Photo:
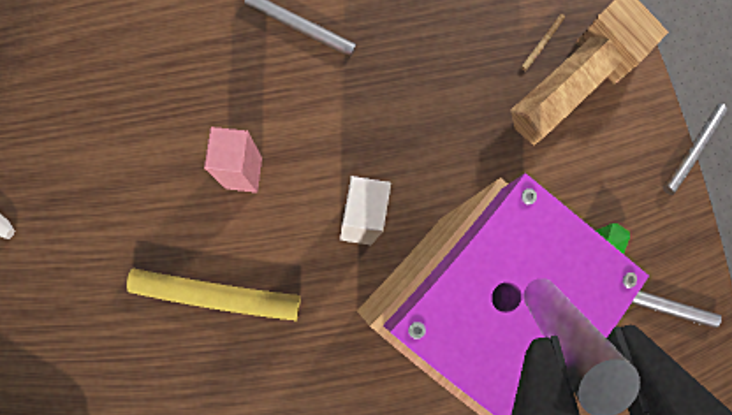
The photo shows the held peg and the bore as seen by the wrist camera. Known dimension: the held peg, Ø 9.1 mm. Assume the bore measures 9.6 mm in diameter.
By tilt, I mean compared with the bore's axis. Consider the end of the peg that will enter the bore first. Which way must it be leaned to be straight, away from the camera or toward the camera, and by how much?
Toward the camera, 11.2°
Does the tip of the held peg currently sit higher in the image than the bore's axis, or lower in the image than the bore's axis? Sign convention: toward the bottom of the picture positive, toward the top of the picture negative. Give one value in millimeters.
-0.9
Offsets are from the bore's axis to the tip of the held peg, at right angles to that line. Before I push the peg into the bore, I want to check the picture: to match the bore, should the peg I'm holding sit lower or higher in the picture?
lower
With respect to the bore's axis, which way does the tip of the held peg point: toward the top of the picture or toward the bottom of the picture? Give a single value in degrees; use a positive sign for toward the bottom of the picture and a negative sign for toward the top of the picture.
-10.9
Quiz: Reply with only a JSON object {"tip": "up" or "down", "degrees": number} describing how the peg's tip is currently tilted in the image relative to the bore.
{"tip": "up", "degrees": 10.9}
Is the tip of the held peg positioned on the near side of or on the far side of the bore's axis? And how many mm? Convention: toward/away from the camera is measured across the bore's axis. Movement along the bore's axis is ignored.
Far side, 2.1 mm
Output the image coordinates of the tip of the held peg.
[540, 294]
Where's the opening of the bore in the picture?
[506, 297]
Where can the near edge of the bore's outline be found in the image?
[491, 297]
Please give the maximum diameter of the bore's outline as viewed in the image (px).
31 px
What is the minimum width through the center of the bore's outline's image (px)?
29 px
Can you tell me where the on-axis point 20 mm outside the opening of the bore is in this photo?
[527, 297]
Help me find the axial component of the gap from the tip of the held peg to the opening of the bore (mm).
24.2 mm
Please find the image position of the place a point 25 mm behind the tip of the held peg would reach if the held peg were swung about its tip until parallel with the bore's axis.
[577, 294]
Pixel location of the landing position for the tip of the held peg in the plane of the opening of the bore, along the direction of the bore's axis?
[513, 294]
